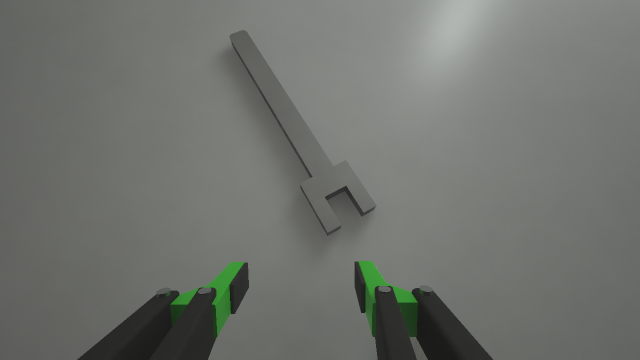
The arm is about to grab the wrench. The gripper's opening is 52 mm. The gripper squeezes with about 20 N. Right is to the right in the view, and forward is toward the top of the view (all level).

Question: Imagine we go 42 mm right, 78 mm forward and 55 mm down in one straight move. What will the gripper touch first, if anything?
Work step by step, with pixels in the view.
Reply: Path of the gripper's tip: (301, 274) to (361, 176)
Height above the table: 54 mm to -1 mm
After 76 mm, a finger hits the wrench at (311, 203).
Answer: The wrench
